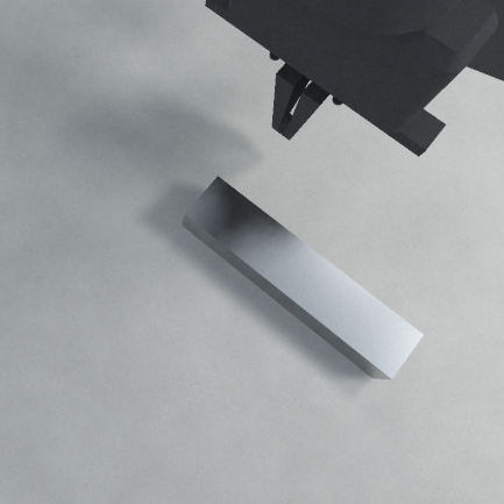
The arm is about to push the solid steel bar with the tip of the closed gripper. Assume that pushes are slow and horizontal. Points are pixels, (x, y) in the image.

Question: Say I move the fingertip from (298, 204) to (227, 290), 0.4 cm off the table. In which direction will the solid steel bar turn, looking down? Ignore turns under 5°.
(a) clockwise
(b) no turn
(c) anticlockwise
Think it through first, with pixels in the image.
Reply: In the image, it goes mostly down.
The center of mass is at (294, 276).
The push's line passes left of the center of mass.
Pushing down, left of the center of mass, turns it counterclockwise.
Answer: c
